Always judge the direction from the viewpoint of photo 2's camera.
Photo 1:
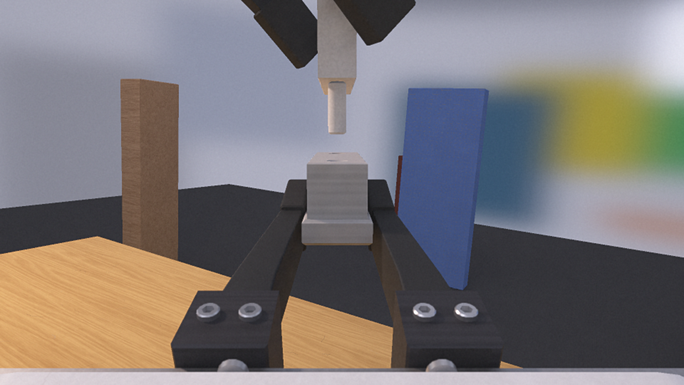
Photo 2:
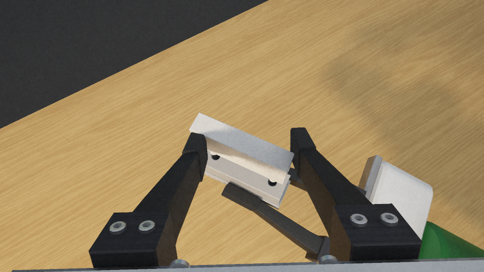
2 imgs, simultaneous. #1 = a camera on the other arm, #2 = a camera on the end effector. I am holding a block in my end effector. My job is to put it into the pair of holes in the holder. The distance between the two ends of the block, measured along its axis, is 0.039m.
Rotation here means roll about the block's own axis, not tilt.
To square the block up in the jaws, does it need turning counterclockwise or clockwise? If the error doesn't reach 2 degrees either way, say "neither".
Counterclockwise

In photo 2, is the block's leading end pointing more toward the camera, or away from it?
Away
